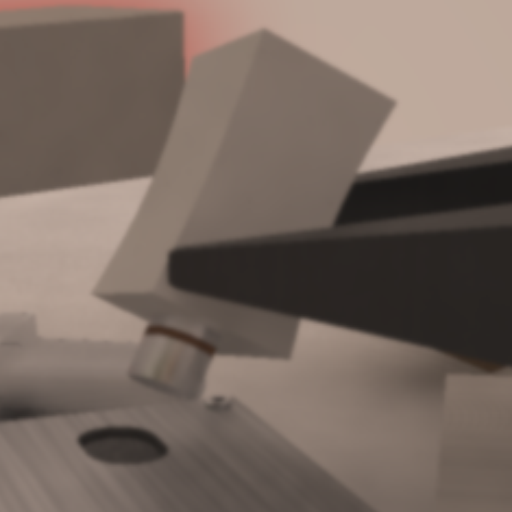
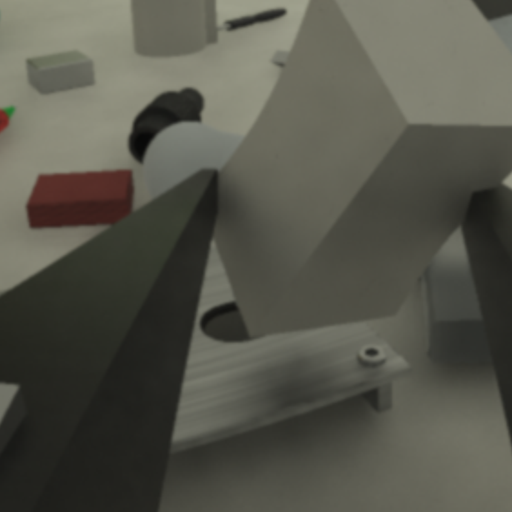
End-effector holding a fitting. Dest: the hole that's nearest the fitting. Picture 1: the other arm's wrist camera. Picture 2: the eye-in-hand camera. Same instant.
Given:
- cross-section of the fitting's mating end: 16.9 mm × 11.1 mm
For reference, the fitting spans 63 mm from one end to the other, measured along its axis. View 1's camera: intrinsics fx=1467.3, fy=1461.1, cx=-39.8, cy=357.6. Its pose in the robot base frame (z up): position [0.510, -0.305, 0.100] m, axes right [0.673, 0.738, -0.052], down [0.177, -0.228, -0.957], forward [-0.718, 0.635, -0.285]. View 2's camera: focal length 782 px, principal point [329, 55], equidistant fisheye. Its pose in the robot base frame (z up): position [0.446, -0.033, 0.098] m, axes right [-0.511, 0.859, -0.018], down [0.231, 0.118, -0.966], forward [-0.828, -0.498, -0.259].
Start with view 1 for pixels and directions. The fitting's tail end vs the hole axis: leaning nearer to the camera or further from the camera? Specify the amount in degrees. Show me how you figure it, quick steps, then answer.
If it were straight, the fitting would be seen about 72° from end-on
It's seen about 97° from end-on
Its tail end leans 97 - 72 = 25° further from the camera, so its lower end points nearer to the camera
Answer: Further, 25 degrees
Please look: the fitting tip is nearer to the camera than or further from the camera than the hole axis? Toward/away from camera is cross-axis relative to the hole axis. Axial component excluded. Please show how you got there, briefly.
View 1: lower end at [160, 387], hole at [122, 444]
View 2: lower end at [270, 294], hole at [249, 317]
Let g be the gap along the axis, d the offset away from view 1's camera, and s the offset to the right in view 1
s ≈ 7.1 mm
In view 1 it looks 10.5 mm out along the axis: 0.94 g + 0.34 d = 10.5
In view 2 it looks 4.3 mm across the axis (right is positive): 1.0 d + 0.05 s = 4.3
Solving: g = 9.7 mm, d = 3.9 mm
Answer: Further
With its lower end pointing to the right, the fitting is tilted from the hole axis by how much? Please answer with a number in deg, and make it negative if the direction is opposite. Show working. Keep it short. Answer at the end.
Lower end at [160, 387]
50 mm back along its center line: [264, 141]
If it were straight, that would be at [156, 113]
The difference has a component of 113.1 px to the right
At about 5.65 px/mm, that's 113.1 / 5.65 = 20.0 mm
Its tail end leans asin(20.0 / 50) = 24° that way, so its lower end points to the left
Answer: -24
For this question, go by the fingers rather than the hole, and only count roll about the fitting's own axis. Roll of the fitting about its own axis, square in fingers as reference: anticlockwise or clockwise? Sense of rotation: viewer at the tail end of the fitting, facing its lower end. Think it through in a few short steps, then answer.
Across its lower end, its midline runs from [135, 375] to [184, 398]
Square in the fingers, that would run from [133, 376] to [187, 398]
So it's rolled about 25° anticlockwise
Answer: Anticlockwise
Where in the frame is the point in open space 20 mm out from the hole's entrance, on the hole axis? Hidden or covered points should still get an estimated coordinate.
[120, 340]
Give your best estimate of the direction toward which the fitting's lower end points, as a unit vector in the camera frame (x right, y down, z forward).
[-0.40, 0.91, -0.08]
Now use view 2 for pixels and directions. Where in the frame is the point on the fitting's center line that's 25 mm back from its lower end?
[327, 215]
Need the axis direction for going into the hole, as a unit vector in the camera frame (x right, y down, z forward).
[0.02, 0.97, 0.26]
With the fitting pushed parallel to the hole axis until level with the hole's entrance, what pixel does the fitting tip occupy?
[273, 335]
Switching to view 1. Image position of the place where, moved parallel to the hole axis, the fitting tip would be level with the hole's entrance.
[161, 436]
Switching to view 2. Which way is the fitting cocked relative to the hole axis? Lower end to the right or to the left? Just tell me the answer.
Left
